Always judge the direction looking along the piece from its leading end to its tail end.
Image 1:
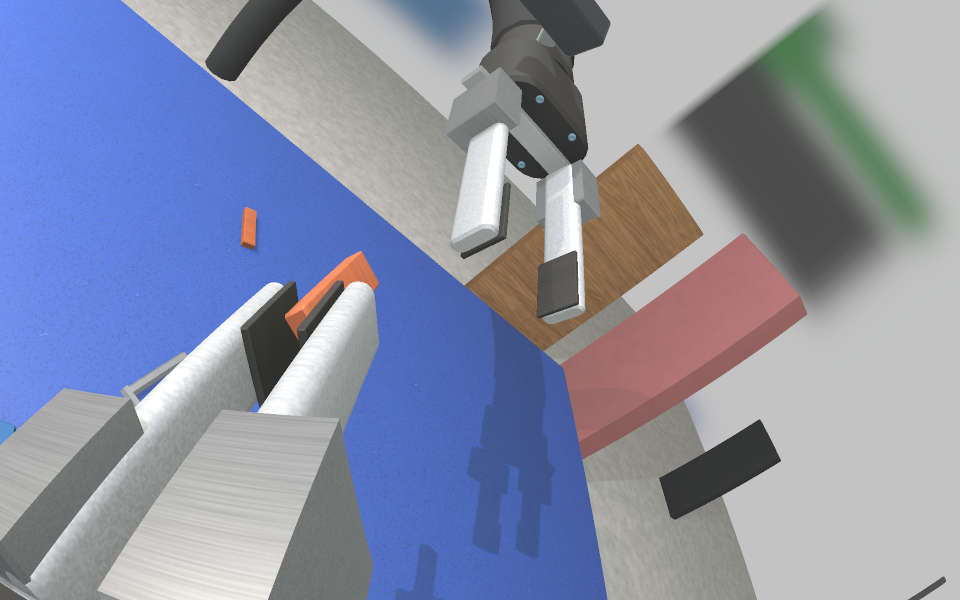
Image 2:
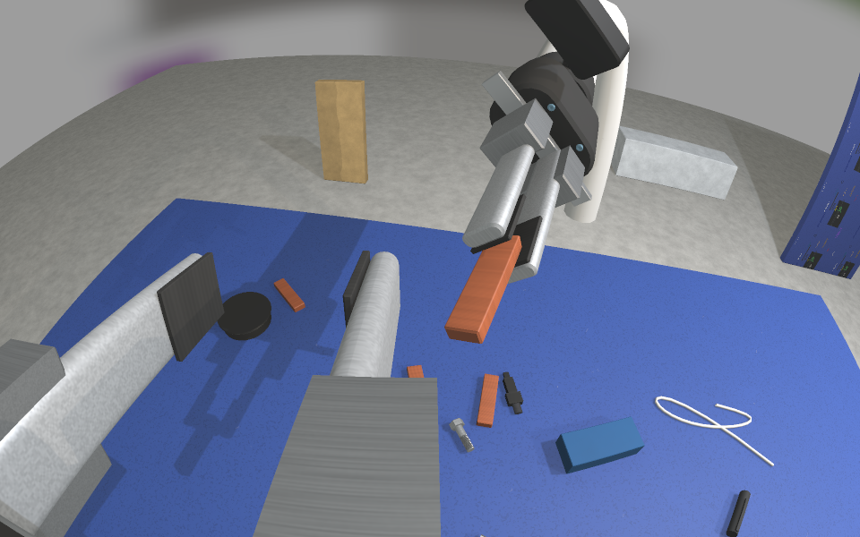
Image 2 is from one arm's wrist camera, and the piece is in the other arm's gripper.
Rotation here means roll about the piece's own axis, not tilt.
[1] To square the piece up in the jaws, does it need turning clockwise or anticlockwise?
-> Anticlockwise
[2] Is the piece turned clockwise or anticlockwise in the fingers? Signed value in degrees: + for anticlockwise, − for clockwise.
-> -25.5
